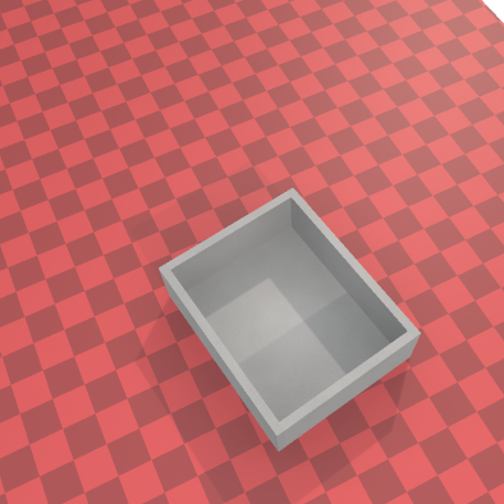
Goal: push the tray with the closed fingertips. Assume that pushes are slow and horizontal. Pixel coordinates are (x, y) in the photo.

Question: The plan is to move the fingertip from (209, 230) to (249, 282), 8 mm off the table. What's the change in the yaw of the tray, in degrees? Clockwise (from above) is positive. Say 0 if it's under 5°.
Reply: 0
